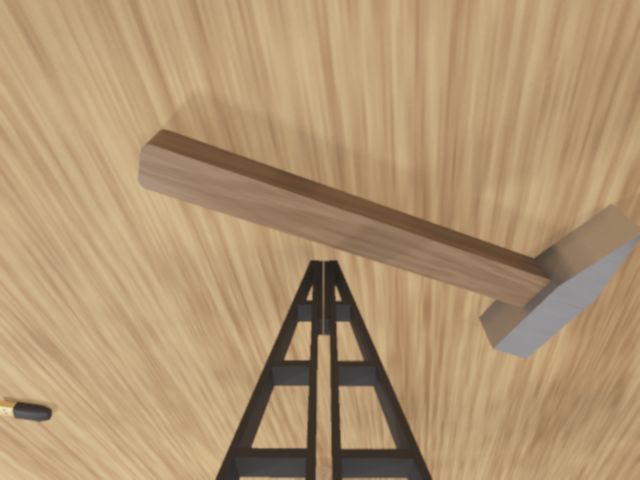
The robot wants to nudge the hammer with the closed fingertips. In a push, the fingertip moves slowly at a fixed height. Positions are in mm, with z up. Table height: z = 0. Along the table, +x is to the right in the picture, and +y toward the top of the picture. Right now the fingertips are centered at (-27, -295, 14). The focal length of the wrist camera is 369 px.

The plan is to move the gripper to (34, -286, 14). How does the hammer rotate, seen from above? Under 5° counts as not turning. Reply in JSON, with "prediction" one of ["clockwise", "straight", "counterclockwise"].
{"prediction": "clockwise"}
